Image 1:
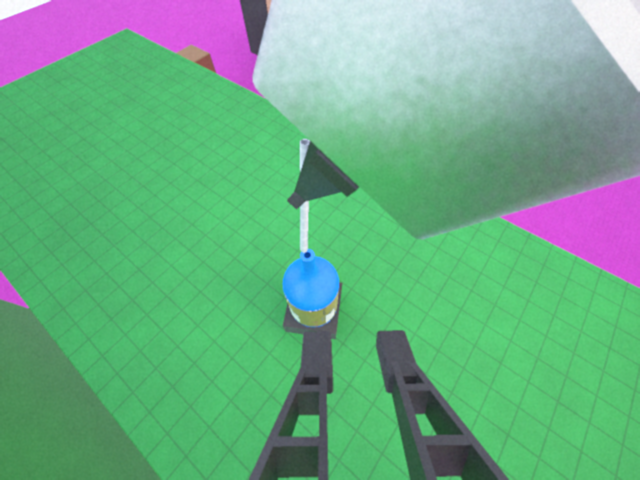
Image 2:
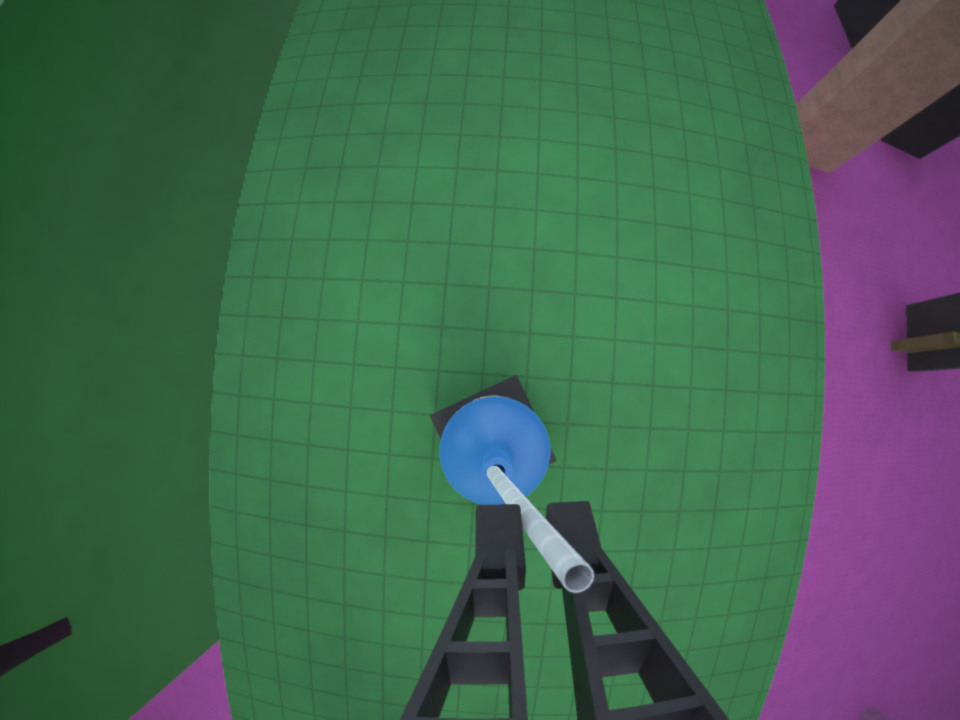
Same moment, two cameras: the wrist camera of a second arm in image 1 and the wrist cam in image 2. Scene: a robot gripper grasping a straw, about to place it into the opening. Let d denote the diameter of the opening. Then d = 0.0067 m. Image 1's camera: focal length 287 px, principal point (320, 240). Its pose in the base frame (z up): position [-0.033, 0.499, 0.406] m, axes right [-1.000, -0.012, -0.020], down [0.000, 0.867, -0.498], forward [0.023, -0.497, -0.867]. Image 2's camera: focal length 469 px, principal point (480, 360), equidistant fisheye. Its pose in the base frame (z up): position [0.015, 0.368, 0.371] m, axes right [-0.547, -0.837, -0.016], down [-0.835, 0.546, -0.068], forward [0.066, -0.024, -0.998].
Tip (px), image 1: (303, 249)
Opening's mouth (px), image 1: (307, 255)
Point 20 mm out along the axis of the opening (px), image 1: (306, 244)
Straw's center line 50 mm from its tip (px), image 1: (304, 211)
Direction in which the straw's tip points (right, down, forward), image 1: [-0.05, 0.58, 0.81]
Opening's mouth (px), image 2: (497, 472)
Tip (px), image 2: (493, 472)
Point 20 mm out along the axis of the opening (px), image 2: (498, 481)
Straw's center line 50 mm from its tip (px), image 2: (517, 502)
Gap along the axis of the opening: 11.3 mm
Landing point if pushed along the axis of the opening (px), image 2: (493, 468)
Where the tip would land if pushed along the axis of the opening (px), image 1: (304, 255)

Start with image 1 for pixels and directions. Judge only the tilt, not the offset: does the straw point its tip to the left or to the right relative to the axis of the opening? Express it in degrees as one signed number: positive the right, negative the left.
-5

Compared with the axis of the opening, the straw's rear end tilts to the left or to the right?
Right

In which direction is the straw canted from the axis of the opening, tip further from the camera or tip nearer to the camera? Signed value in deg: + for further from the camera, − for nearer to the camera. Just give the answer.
-5

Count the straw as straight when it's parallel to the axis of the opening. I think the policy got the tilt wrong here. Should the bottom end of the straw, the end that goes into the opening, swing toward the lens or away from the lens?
away

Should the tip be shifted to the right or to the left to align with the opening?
Right

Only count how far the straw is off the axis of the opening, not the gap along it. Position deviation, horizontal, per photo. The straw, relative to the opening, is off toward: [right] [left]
Left
